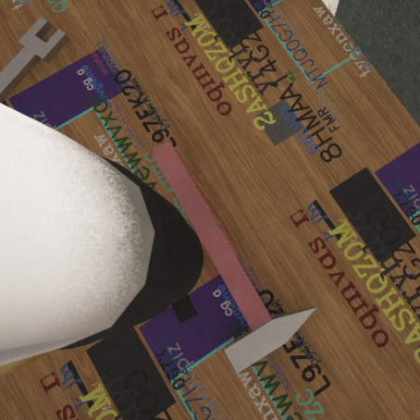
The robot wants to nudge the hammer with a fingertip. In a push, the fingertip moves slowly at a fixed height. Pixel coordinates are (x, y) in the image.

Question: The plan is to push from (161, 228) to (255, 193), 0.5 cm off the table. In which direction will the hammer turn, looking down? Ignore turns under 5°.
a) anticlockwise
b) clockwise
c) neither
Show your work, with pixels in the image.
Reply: In the image, it goes mostly right.
The center of mass is at (258, 323).
The push's line passes above the center of mass.
Pushing right, above the center of mass, turns it clockwise.
Answer: b
